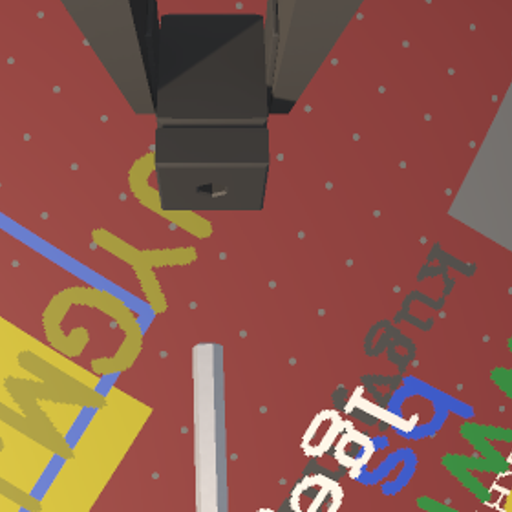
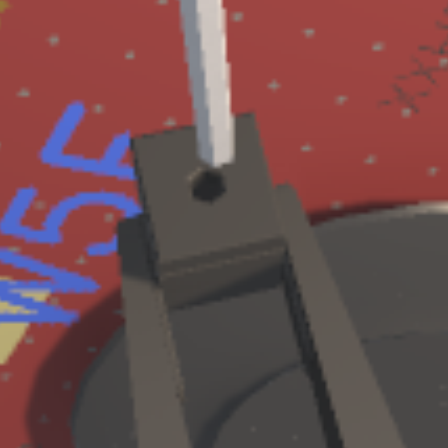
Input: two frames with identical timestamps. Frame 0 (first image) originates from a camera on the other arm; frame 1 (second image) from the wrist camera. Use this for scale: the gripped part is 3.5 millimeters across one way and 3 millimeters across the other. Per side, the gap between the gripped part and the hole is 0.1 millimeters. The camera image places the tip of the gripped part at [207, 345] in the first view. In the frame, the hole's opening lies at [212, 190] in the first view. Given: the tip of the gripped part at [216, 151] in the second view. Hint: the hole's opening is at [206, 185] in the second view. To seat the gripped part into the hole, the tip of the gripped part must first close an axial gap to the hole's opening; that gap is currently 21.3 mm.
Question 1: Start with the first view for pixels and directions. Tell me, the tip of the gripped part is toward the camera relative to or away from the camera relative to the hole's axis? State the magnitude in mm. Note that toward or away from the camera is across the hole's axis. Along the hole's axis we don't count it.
3.5 mm toward
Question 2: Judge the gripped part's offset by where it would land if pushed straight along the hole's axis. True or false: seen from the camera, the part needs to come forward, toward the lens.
False
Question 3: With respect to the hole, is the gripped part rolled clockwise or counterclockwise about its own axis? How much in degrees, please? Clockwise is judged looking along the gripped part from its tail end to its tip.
Hard to tell from this view: somewhere between 24° clockwise and 4° counterclockwise. I'd look again from closer, or from another side.
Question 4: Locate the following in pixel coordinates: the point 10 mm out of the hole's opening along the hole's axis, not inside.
[212, 263]
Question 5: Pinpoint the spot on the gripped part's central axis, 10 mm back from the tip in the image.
[209, 430]
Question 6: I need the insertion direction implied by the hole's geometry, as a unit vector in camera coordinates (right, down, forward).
[0.00, -0.84, 0.54]
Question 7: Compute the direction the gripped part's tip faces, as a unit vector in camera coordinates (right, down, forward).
[-0.03, -0.84, 0.54]
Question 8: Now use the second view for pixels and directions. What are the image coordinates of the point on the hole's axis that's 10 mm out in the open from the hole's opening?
[205, 155]
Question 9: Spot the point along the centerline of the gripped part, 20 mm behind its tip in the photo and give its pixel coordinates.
[209, 76]
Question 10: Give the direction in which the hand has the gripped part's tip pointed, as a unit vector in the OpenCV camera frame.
[0.04, 0.50, 0.86]
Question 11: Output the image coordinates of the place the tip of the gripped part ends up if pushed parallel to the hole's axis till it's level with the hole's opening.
[218, 214]
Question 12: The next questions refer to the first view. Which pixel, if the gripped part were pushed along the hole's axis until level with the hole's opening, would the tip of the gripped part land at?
[208, 178]
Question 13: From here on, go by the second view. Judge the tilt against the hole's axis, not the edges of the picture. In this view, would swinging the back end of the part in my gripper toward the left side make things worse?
Yes
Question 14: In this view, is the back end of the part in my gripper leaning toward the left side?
Yes
